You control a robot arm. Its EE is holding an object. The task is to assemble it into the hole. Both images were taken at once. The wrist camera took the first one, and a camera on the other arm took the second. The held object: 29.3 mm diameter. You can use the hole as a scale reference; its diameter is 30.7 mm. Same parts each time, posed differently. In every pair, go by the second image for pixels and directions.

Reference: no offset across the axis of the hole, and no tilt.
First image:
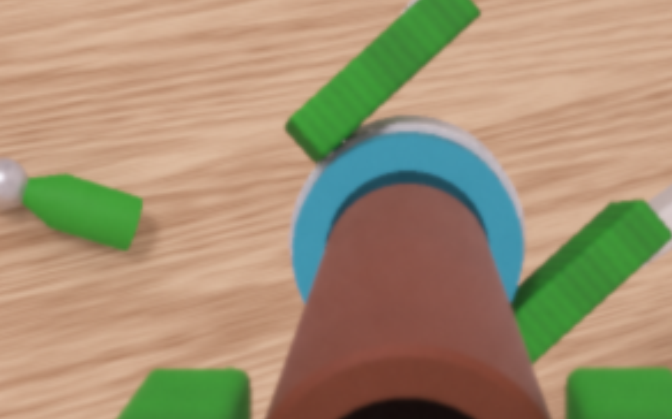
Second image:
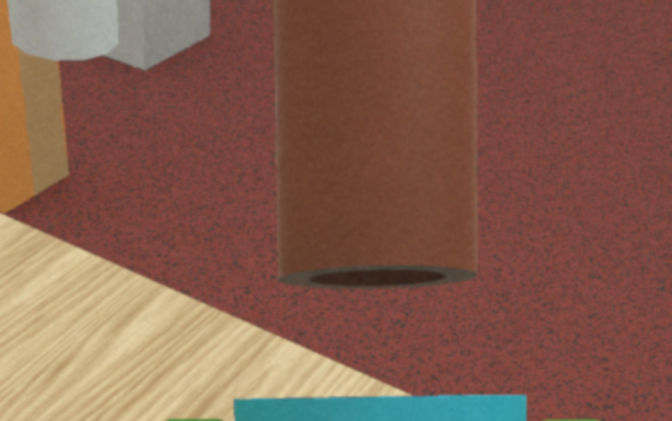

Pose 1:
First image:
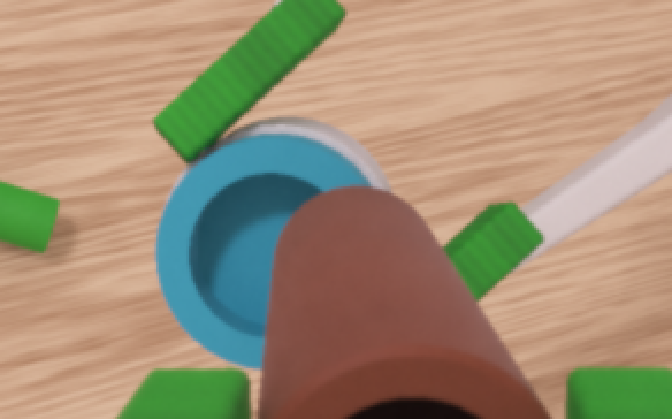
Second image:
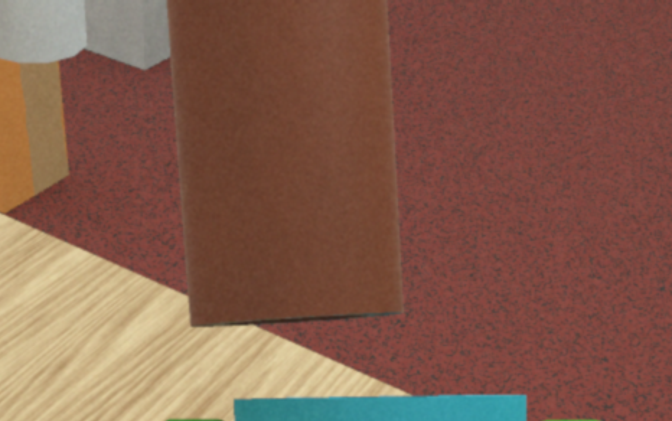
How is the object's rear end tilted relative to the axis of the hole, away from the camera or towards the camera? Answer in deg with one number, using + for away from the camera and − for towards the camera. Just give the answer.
-3
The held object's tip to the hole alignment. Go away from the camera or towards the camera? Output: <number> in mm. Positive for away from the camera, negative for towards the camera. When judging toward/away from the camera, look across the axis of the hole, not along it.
11
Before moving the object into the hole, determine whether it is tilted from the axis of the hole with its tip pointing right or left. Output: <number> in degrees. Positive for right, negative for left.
3
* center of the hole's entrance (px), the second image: (378, 396)
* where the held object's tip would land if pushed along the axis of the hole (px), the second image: (298, 398)
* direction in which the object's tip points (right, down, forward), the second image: [0.06, 0.99, 0.09]

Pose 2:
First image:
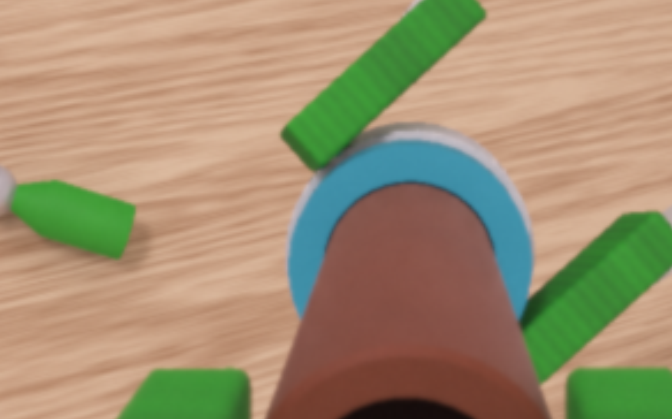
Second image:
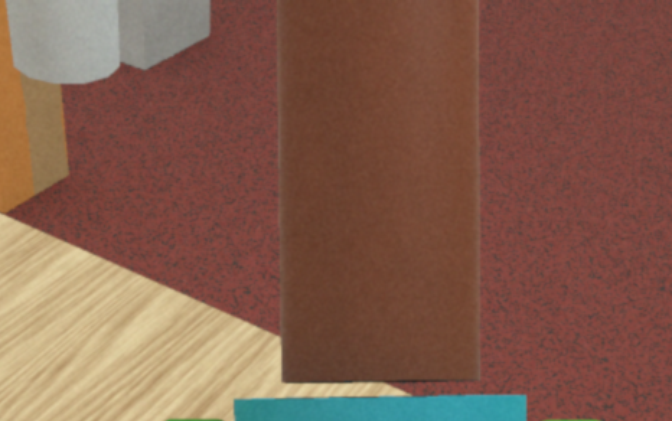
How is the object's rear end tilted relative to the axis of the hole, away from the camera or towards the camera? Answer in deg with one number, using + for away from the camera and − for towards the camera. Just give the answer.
0
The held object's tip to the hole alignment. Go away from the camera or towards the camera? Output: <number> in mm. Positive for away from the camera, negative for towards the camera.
0
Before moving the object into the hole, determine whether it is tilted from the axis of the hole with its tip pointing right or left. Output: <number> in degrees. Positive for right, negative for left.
0
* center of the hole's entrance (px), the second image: (378, 396)
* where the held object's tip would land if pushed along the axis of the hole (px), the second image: (379, 396)
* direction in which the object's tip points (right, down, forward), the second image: [0.01, 1.00, 0.04]

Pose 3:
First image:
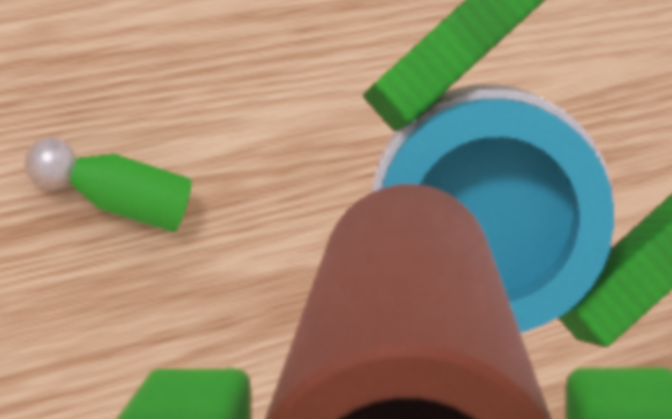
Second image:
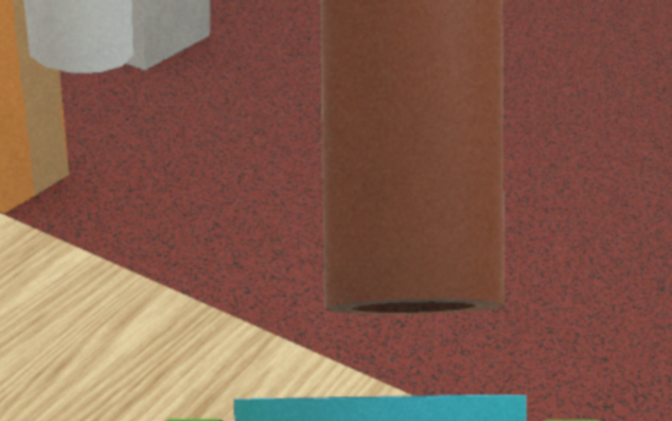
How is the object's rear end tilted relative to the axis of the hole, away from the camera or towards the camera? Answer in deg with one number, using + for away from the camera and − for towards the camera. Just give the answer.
0
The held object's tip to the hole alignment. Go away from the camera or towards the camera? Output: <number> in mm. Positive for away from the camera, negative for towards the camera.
-16
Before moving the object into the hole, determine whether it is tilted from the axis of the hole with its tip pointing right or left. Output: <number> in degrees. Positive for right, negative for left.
0
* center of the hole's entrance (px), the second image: (378, 396)
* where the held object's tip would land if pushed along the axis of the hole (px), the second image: (413, 395)
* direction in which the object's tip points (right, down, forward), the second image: [0.01, 1.00, 0.04]
